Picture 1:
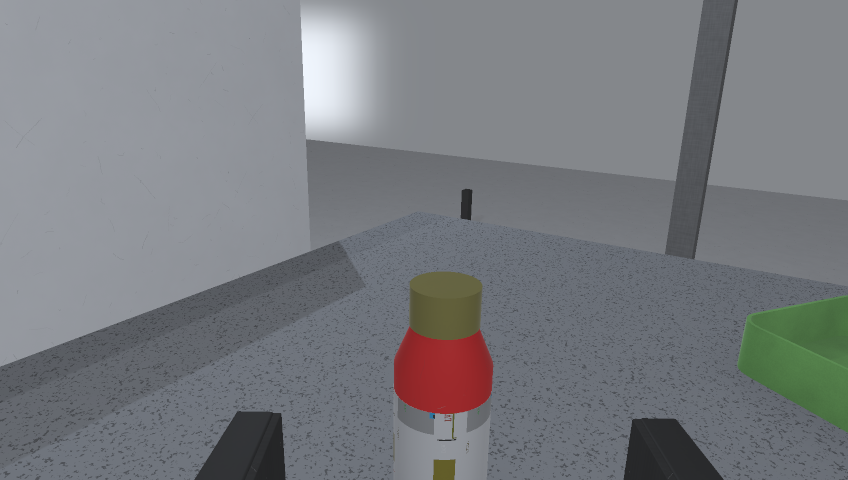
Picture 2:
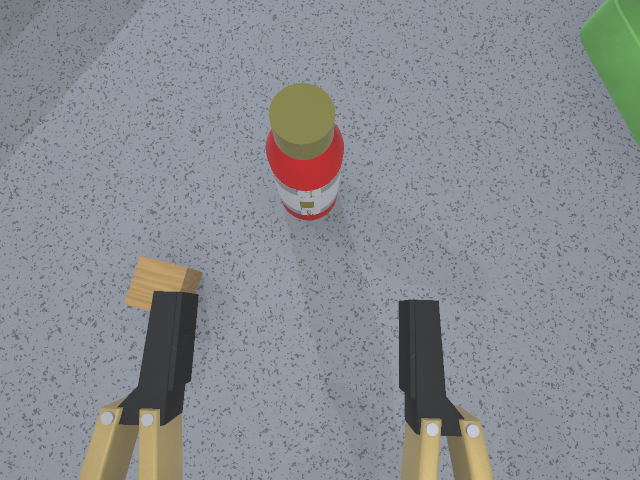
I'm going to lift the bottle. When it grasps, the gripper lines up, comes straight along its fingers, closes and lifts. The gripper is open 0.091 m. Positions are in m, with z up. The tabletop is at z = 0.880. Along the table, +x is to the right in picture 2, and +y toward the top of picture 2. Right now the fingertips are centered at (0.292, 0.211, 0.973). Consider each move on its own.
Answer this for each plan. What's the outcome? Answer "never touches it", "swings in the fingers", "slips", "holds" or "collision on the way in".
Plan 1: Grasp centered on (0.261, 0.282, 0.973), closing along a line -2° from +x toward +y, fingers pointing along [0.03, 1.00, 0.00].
collision on the way in
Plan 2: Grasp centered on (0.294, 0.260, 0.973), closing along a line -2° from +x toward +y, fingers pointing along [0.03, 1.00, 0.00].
never touches it
